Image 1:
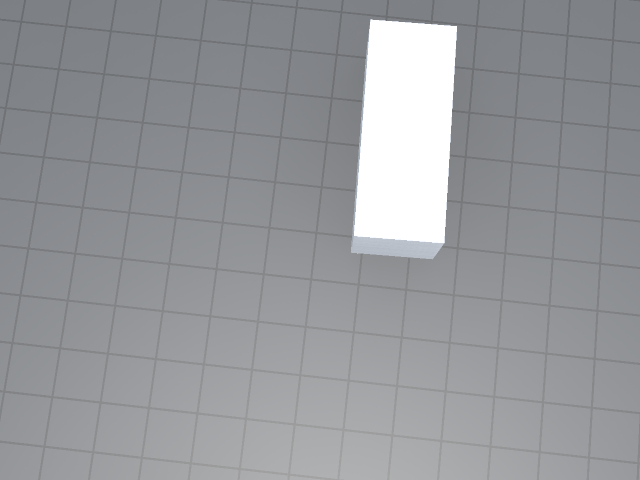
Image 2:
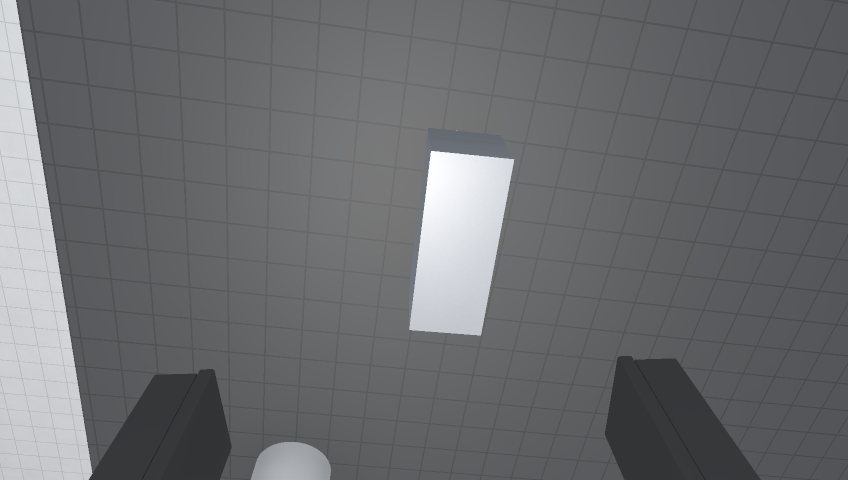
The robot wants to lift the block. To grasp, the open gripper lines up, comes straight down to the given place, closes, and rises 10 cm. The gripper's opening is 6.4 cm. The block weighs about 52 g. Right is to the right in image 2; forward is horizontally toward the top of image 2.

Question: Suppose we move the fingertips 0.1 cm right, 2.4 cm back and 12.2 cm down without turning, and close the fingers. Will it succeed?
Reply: Yes

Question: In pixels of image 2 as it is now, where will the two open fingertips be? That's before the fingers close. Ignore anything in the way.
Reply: (331, 230) and (498, 226)
